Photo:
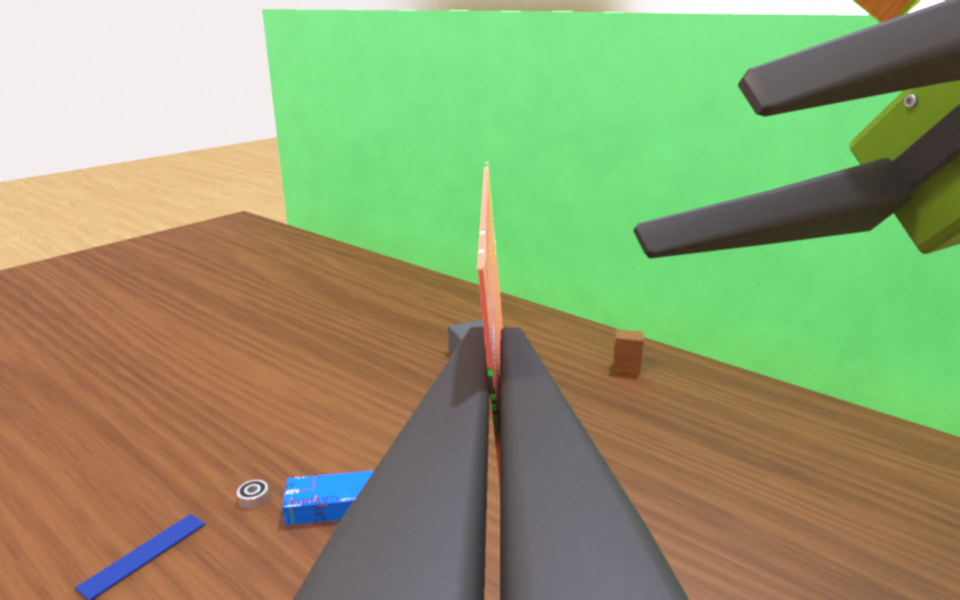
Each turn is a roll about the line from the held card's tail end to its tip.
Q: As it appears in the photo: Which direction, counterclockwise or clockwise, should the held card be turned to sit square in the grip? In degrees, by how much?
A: 5 deg clockwise
